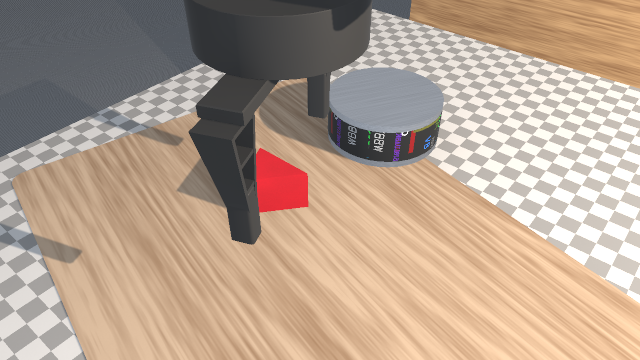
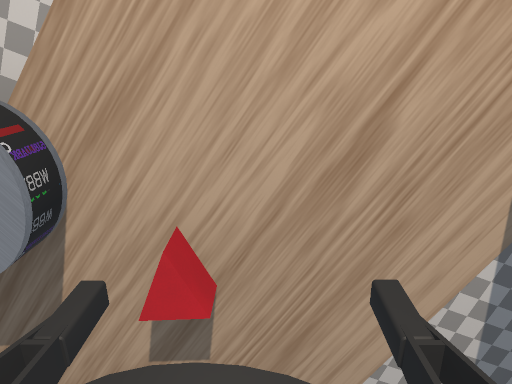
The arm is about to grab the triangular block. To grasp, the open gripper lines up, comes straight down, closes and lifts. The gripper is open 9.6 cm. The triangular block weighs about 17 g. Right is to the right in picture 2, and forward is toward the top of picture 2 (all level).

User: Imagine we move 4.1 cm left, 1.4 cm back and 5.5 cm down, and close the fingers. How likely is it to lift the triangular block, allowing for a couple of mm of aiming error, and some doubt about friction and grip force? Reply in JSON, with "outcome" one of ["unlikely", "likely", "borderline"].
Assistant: {"outcome": "likely"}

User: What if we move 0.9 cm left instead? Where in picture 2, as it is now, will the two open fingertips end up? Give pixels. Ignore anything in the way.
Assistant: [83, 292] and [344, 291]
